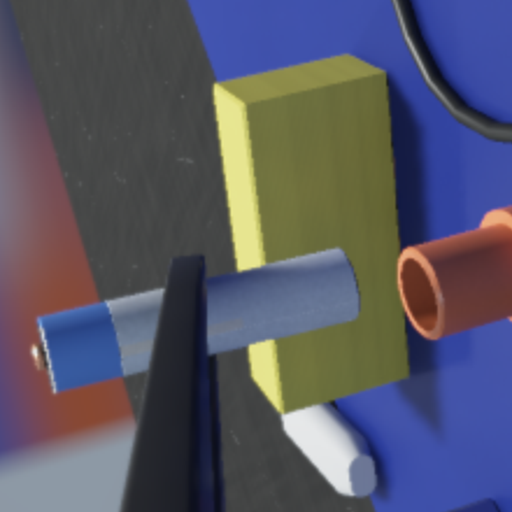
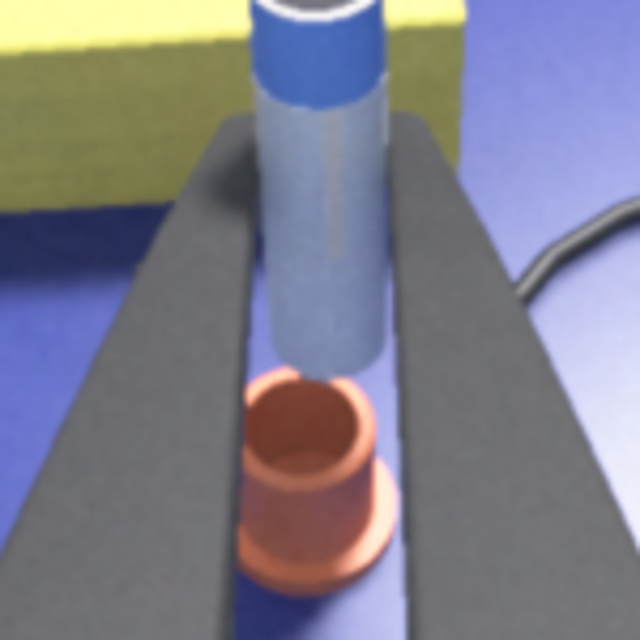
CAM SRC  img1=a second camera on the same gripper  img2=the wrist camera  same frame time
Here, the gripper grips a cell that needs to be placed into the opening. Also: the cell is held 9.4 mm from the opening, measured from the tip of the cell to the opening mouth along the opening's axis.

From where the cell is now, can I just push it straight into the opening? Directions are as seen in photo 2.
Not yet. Tilt the cell's rear end 4 degrees nearer to the camera, pivoting on its leading end. Shift the cell 2.9 mm to the left and 3.4 mm nearer to the camera. Then guide it straight in.

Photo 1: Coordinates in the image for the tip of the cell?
(347, 283)

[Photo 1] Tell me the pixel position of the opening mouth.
(418, 294)

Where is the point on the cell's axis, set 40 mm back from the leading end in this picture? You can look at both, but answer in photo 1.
(73, 348)

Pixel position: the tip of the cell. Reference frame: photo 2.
(329, 337)

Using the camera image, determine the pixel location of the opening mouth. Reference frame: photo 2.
(301, 425)

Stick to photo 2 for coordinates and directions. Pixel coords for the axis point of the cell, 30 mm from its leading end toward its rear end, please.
(320, 102)

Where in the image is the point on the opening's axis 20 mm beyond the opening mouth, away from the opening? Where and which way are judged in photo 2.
(293, 301)

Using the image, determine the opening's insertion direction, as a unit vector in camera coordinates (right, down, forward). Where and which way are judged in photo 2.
[0.01, 0.71, 0.71]

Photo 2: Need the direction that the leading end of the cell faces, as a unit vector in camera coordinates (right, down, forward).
[0.01, 0.75, 0.66]

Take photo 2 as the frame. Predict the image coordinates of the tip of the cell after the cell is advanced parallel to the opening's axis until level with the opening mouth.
(331, 393)

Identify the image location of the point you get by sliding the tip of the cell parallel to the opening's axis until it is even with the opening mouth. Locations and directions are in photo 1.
(406, 267)

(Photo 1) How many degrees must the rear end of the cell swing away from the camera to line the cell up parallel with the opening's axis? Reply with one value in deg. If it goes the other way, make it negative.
-3

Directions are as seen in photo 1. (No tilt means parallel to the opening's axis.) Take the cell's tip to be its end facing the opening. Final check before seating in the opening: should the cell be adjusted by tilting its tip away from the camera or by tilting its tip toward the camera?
It should be adjusted by tilting its tip 3° away from the camera.

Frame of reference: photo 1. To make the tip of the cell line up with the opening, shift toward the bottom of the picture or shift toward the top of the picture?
Down

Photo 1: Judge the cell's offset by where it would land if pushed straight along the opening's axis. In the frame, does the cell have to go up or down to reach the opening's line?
It has to go down in the frame.
